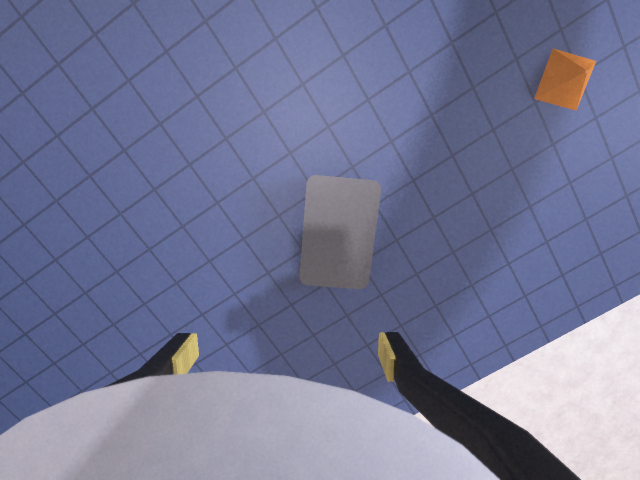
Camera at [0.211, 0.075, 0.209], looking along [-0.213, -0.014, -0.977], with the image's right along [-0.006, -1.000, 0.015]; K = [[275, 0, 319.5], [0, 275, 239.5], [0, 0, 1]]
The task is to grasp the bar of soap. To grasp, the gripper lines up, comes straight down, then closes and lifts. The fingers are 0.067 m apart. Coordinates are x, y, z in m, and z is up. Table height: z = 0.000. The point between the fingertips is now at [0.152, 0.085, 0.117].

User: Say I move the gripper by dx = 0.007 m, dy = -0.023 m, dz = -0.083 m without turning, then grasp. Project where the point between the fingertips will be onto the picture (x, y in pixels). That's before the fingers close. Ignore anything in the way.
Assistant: [335, 261]

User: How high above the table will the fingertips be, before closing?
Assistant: 0.033 m

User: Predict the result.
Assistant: The fingers miss it, and close on air.

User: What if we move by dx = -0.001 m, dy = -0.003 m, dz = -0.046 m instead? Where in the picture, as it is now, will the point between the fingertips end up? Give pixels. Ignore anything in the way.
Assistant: [301, 296]

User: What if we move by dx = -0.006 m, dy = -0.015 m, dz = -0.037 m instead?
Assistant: [325, 312]
